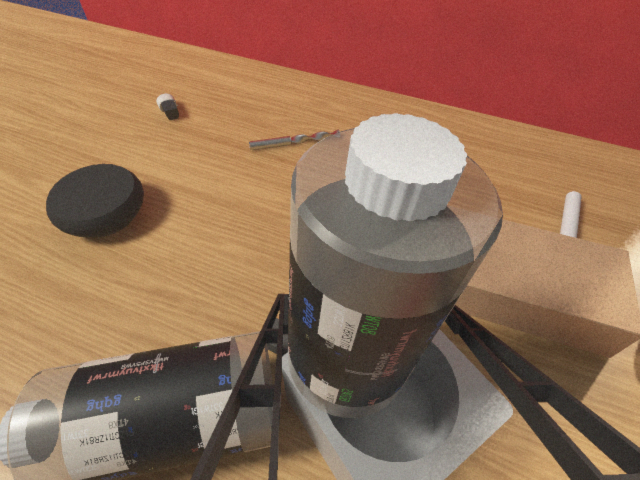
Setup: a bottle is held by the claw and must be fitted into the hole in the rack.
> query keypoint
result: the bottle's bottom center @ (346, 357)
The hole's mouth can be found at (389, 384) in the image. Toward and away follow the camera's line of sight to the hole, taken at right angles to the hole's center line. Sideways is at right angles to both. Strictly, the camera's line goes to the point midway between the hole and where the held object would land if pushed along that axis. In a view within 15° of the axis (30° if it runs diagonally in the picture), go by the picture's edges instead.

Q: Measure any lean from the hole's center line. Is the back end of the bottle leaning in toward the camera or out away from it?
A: away

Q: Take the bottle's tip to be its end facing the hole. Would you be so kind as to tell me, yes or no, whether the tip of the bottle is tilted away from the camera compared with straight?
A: No

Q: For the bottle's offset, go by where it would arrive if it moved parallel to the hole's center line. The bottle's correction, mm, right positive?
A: 23.4 mm

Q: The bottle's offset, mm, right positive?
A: -23.4 mm

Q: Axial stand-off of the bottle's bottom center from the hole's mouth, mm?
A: 3.1 mm

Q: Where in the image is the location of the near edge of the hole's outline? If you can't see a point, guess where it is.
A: (370, 456)

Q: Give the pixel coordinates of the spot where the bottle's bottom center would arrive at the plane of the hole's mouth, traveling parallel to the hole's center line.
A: (346, 359)

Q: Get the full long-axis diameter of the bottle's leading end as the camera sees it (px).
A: 111 px

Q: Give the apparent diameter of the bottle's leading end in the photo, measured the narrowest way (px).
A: 102 px

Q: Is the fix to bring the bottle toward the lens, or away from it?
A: Toward the lens, 4.0 mm.

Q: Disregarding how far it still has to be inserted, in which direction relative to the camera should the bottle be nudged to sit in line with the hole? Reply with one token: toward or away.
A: toward

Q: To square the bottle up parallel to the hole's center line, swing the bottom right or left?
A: right

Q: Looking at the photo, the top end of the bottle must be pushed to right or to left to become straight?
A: left

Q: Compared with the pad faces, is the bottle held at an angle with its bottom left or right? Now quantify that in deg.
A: 0 degrees

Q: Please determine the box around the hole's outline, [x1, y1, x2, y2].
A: [321, 322, 458, 462]

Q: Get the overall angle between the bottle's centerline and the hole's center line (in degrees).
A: 4 degrees
